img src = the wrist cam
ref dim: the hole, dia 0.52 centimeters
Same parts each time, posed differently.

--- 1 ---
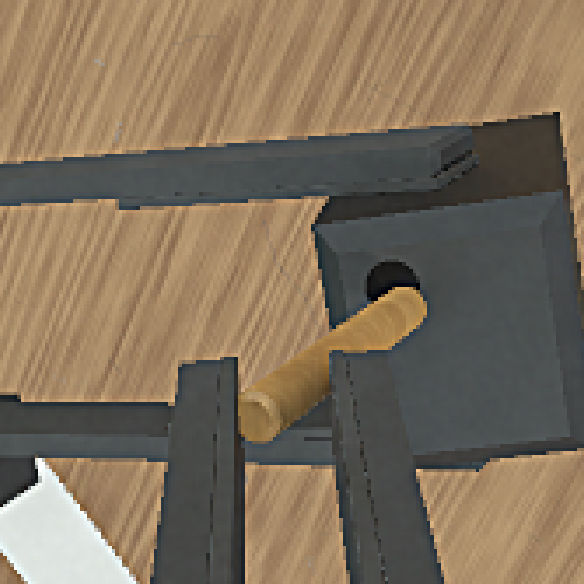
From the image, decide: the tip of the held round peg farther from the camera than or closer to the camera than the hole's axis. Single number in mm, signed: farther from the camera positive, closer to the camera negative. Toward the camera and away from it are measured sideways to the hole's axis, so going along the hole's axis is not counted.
0.7
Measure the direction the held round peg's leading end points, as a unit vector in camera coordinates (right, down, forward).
[0.38, -0.26, 0.89]

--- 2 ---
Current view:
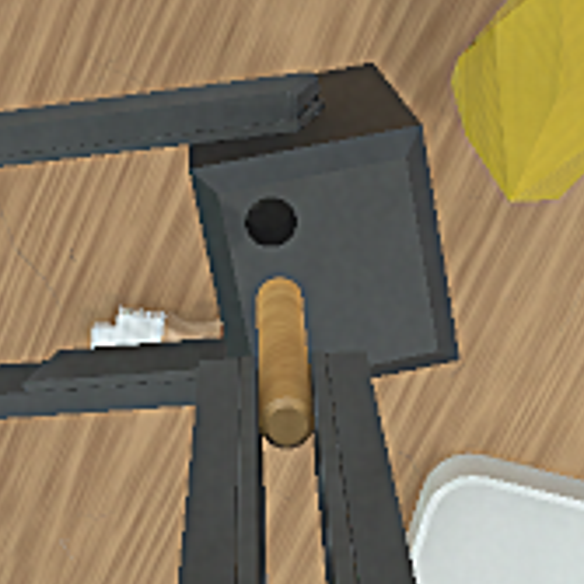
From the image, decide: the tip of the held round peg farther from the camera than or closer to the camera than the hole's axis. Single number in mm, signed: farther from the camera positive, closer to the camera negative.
4.3
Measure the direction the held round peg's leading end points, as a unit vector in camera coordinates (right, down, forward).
[-0.07, -0.30, 0.95]

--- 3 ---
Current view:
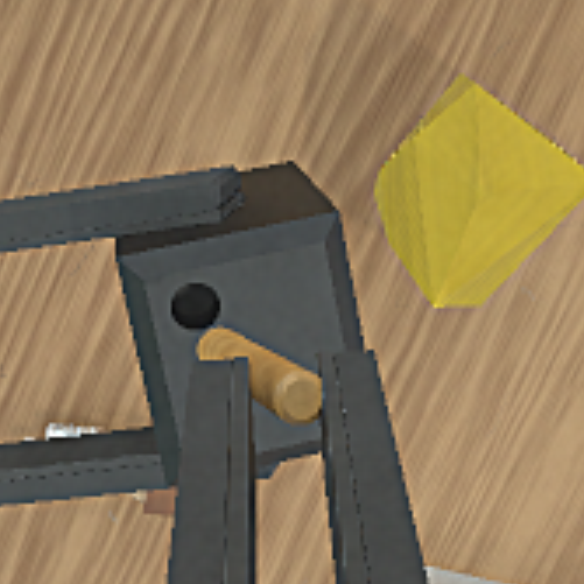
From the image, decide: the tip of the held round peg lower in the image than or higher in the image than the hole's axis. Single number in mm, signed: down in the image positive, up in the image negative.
0.6
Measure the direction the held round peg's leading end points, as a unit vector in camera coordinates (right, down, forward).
[-0.29, -0.09, 0.95]
